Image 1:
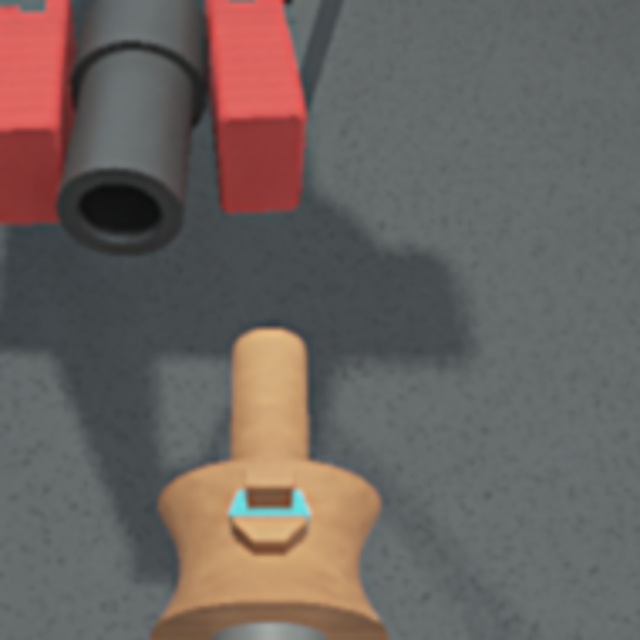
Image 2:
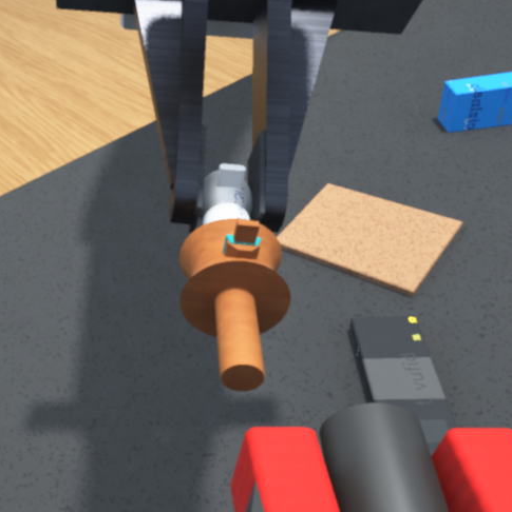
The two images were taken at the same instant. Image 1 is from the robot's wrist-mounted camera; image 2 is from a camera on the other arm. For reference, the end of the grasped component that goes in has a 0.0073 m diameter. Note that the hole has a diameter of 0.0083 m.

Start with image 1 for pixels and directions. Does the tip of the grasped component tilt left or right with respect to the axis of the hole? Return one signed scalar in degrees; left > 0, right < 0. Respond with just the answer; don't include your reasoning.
1

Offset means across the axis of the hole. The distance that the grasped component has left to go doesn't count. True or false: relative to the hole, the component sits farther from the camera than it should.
True

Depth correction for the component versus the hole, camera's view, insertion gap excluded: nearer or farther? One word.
nearer

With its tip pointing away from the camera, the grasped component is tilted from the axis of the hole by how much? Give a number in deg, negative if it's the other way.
-1
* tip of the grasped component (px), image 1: (269, 349)
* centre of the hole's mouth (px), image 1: (119, 214)
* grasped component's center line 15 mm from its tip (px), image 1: (269, 481)
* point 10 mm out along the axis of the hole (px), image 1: (109, 287)
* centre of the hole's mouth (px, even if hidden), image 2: (369, 431)
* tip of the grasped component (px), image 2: (242, 378)
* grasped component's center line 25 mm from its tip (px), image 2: (231, 277)
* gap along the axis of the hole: 12.4 mm
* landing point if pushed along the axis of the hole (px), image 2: (248, 444)
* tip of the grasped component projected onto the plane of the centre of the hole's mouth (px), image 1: (270, 256)
